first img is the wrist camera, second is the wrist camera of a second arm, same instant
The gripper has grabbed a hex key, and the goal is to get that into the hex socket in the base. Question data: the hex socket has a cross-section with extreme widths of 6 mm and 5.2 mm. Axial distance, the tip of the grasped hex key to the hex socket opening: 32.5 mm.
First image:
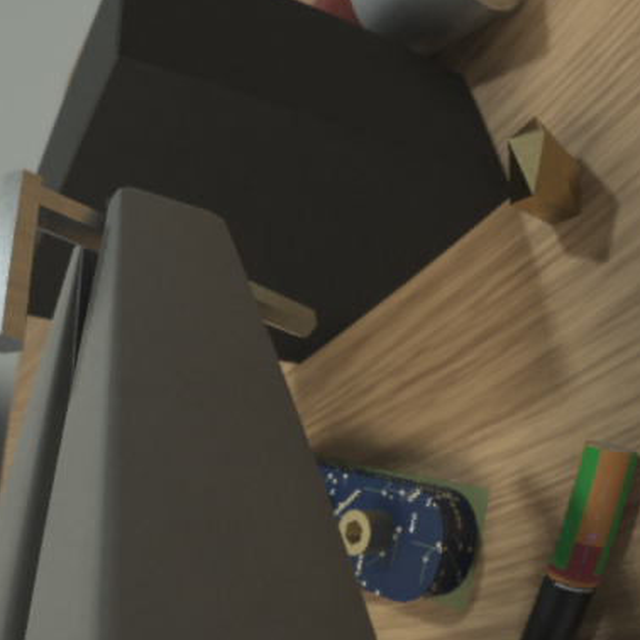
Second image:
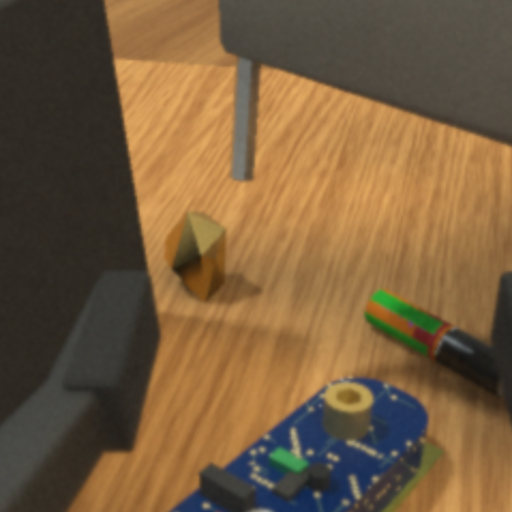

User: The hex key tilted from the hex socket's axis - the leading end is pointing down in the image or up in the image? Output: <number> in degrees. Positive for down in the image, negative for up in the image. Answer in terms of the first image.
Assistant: 5

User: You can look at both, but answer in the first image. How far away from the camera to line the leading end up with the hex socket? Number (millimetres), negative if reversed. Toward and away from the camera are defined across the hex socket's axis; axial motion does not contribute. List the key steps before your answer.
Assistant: The first image: leading end at (306, 323), hex socket at (353, 532)
The second image: leading end at (241, 179), hex socket at (348, 396)
Let g be the gap along the axis, d the offset away from the first image's camera, and s the offset downward in the first image
s ≈ -39.9 mm
In the first image it looks 7.3 mm out along the axis: 0.72 g + 0.68 d + 0.13 s = 7.3
In the second image it looks 45.2 mm out along the axis: 0.8 g - 0.54 d - 0.27 s = 45.2
Solving: g = 32.3 mm, d = -15.9 mm
So: 15.9

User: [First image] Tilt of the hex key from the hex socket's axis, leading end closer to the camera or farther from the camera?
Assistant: Farther

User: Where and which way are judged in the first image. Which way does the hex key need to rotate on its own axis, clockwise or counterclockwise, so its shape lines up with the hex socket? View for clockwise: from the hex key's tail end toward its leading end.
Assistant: Clockwise
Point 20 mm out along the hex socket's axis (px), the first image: (281, 534)
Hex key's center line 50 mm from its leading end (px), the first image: (62, 217)
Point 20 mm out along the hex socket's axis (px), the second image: (357, 315)
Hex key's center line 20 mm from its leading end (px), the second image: (247, 85)
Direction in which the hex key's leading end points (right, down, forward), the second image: [-0.09, 0.93, 0.36]
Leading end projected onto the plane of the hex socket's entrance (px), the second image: (240, 305)
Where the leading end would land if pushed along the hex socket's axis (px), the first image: (425, 349)

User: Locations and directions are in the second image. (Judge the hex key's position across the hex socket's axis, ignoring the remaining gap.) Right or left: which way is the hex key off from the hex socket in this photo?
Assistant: It's off to the left.

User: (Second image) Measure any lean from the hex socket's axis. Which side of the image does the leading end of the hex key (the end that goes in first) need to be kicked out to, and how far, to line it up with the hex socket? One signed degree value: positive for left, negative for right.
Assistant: -2°

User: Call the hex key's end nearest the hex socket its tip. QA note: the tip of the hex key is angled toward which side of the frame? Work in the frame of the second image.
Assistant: Left
